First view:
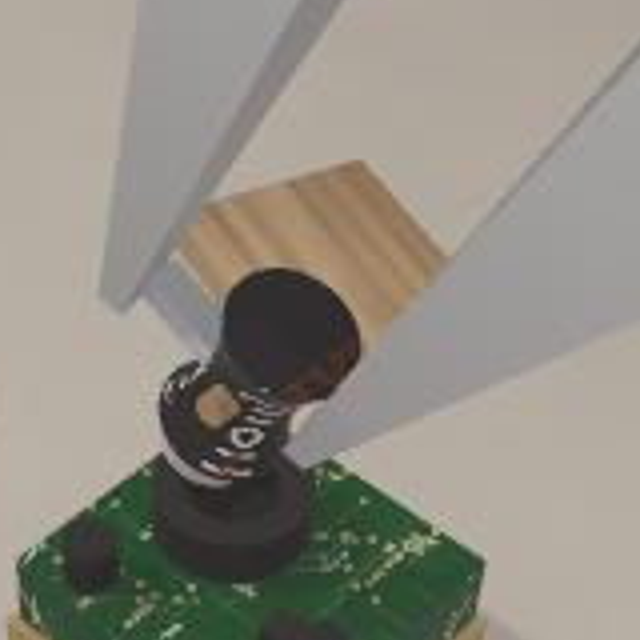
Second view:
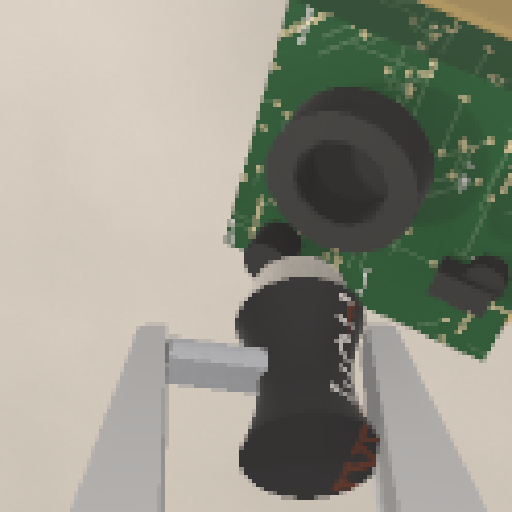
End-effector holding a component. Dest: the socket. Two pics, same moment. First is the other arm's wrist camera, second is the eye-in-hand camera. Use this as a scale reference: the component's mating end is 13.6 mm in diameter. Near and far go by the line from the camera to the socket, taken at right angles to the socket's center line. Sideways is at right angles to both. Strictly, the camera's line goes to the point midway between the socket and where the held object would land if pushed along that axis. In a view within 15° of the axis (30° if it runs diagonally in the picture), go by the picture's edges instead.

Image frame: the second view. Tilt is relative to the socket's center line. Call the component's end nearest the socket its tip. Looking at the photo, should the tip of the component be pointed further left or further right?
It should be pointed further right.

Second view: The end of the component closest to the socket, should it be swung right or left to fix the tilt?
It should be swung right.

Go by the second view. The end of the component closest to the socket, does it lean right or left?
It leans left.

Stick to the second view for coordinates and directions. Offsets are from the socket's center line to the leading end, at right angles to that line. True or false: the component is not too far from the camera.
False
